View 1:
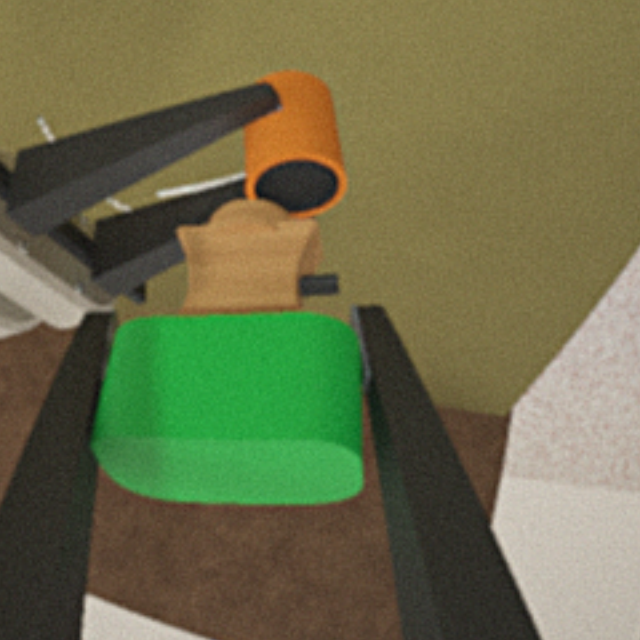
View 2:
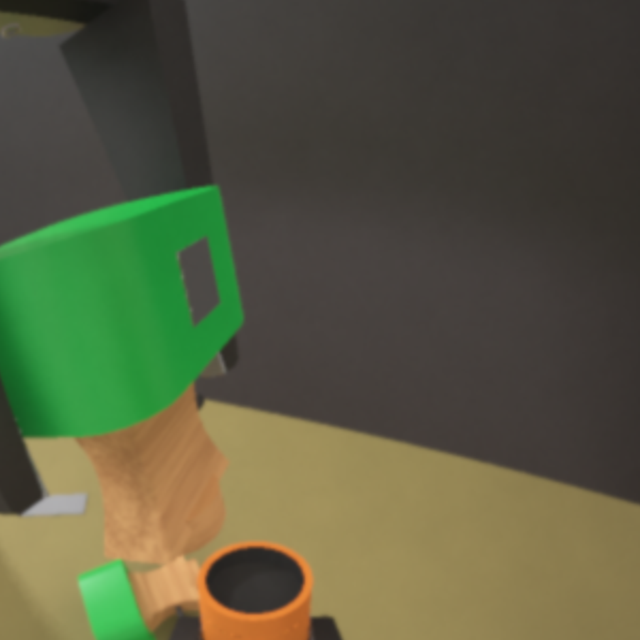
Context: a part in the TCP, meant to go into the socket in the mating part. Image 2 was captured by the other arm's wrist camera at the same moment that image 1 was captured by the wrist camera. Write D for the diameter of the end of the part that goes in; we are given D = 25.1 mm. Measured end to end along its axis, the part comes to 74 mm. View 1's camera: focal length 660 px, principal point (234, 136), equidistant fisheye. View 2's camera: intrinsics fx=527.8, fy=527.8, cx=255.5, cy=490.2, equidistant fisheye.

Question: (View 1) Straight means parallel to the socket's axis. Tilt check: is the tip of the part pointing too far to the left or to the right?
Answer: right

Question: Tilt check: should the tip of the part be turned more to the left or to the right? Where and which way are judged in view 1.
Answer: left

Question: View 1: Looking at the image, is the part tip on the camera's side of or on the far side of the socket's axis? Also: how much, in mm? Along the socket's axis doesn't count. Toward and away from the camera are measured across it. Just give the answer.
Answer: camera's side, 14.5 mm

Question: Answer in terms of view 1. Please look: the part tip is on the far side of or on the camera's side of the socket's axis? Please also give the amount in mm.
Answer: camera's side, 14.5 mm

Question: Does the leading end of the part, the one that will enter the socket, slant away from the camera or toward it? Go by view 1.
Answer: away

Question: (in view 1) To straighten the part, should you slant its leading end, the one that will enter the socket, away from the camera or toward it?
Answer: toward
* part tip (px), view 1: (252, 228)
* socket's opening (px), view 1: (296, 187)
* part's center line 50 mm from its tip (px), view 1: (237, 383)
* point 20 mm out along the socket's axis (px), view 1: (302, 238)
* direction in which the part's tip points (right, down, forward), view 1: [0.09, -0.64, 0.76]
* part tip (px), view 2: (177, 524)
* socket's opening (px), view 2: (254, 577)
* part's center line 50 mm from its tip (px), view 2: (117, 332)
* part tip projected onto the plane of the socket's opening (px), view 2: (186, 597)
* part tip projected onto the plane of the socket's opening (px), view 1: (249, 162)

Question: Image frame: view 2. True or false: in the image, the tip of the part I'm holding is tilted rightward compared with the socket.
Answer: True

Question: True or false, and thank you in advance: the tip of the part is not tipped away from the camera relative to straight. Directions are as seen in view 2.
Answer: False
